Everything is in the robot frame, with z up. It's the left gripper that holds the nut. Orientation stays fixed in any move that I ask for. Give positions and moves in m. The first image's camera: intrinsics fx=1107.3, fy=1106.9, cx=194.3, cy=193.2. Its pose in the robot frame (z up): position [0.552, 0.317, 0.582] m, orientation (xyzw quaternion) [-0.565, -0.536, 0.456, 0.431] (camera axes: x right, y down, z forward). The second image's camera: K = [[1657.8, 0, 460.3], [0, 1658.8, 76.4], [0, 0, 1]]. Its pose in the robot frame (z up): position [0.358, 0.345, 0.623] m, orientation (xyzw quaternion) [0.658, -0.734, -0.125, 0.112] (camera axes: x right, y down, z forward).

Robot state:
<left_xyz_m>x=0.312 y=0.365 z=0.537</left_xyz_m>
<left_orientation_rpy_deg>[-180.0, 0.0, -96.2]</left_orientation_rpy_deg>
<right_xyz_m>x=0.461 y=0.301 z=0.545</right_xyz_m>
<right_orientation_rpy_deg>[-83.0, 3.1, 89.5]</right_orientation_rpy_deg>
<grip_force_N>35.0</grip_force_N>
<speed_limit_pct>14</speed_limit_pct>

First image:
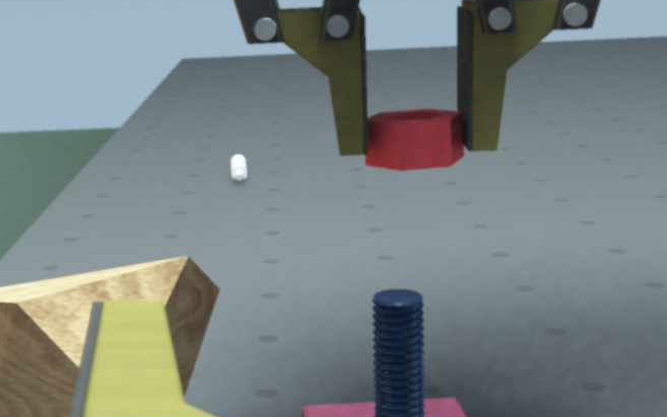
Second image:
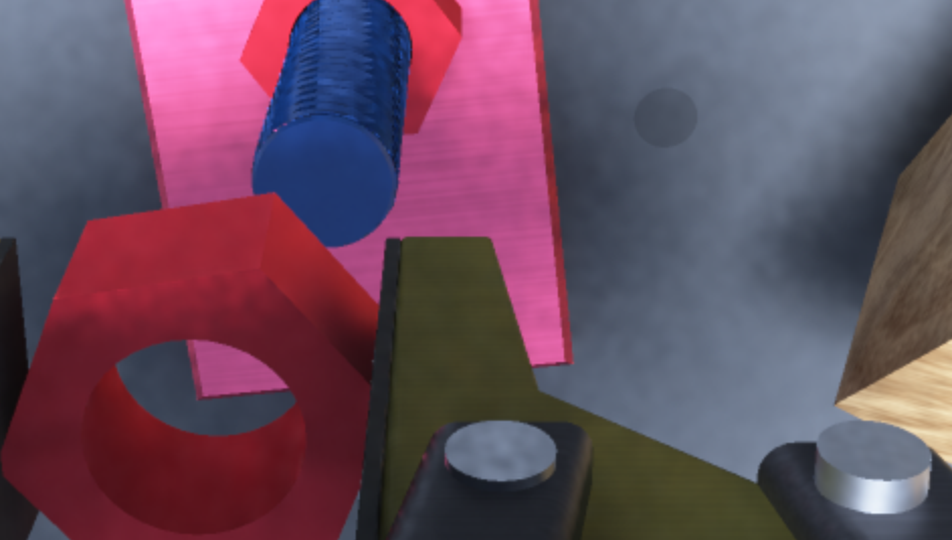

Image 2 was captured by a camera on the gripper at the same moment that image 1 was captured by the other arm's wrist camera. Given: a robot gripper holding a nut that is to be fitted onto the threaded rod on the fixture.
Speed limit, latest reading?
14%
